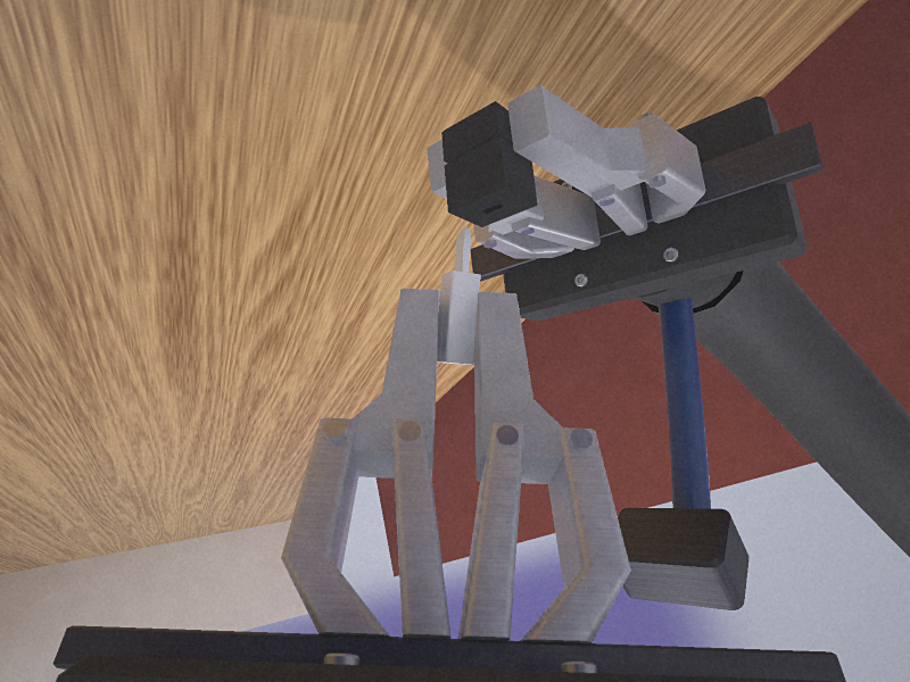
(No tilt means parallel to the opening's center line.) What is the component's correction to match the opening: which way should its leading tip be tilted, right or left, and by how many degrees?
Left, 9.5 degrees
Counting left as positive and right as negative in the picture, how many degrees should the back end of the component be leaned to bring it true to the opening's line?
-9.5°
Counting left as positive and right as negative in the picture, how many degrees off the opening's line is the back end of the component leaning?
9.5°
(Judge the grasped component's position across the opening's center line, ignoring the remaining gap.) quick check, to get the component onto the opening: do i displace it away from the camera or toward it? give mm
toward the camera, 5.1 mm
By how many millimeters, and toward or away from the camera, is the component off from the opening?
5.1 mm away from the camera.
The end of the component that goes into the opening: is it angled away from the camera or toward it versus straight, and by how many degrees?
Toward the camera, 7.5°
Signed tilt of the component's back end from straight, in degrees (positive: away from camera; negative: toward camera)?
+7.5°
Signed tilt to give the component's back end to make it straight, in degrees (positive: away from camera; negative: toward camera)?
-7.5°
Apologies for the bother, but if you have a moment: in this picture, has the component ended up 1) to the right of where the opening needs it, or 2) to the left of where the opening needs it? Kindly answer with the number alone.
2
